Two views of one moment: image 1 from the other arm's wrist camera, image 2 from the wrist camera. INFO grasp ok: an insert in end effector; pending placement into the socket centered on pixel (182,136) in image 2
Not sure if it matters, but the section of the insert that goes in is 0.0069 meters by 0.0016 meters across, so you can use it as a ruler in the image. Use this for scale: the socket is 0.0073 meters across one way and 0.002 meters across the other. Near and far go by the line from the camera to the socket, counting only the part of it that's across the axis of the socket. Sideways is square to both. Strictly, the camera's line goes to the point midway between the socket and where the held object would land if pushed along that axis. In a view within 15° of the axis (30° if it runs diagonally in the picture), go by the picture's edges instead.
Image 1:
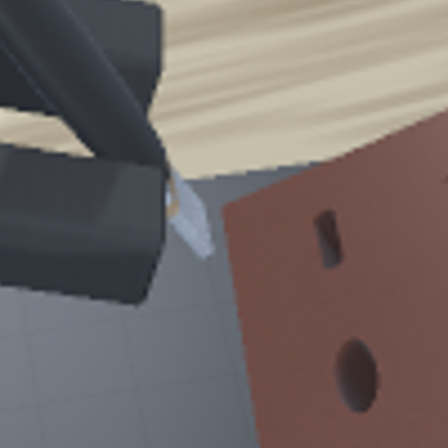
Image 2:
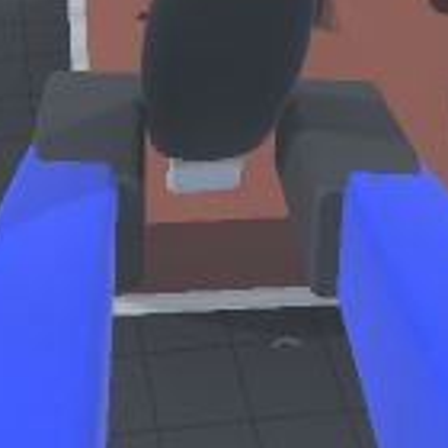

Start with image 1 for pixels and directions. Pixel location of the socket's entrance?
(327, 238)
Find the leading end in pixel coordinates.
(201, 231)
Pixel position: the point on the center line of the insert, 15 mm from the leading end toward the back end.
(117, 127)
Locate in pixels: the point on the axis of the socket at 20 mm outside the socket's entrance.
(234, 96)
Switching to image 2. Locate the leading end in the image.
(202, 183)
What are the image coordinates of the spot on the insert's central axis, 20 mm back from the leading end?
(218, 87)
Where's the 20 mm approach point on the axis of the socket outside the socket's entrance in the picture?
(191, 35)
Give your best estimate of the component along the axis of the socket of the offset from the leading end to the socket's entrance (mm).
8 mm
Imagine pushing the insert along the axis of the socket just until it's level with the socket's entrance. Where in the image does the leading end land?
(198, 216)
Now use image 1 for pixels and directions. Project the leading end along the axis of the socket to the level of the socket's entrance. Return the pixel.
(237, 282)
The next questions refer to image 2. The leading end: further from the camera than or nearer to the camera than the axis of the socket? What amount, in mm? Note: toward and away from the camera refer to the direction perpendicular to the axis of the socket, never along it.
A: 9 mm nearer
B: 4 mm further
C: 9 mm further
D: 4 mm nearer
A
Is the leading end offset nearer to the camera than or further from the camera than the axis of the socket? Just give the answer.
Nearer
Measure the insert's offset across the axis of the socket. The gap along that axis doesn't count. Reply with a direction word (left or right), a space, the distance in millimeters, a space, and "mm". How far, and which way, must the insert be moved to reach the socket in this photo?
left 3 mm
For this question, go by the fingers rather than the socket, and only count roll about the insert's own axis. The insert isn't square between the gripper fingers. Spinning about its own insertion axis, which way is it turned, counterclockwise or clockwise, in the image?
counterclockwise
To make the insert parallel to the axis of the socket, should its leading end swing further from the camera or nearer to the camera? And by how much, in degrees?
Nearer, 2°
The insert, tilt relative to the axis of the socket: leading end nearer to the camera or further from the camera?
Further
